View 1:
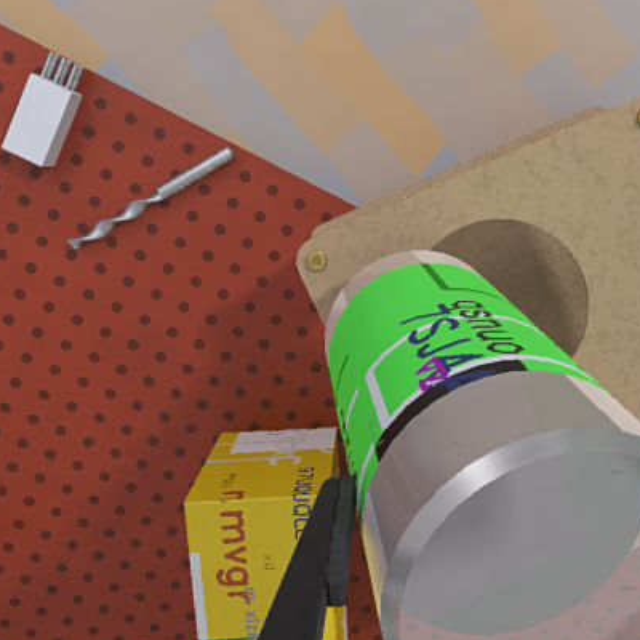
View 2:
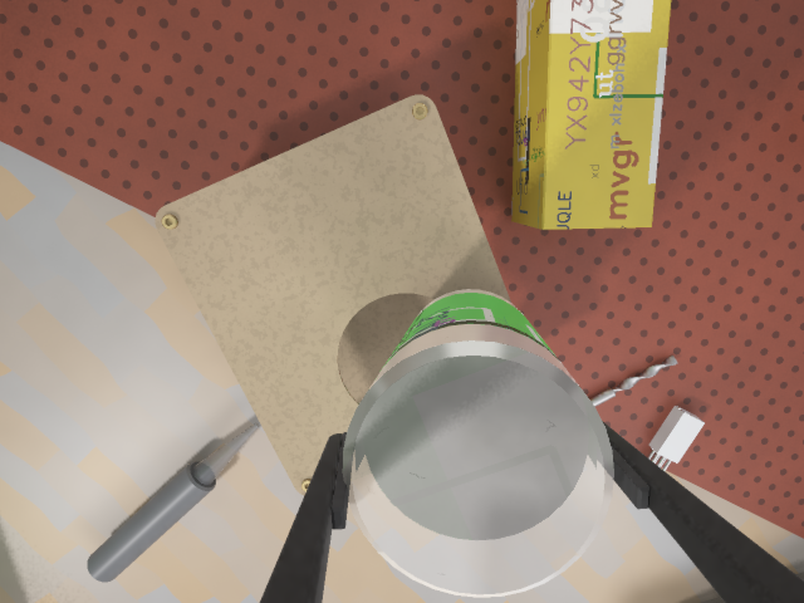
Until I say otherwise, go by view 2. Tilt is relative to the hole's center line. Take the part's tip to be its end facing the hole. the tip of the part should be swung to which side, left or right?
left

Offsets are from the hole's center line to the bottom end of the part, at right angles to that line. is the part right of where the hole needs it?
yes

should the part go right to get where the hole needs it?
no

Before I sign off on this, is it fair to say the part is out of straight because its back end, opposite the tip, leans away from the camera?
No
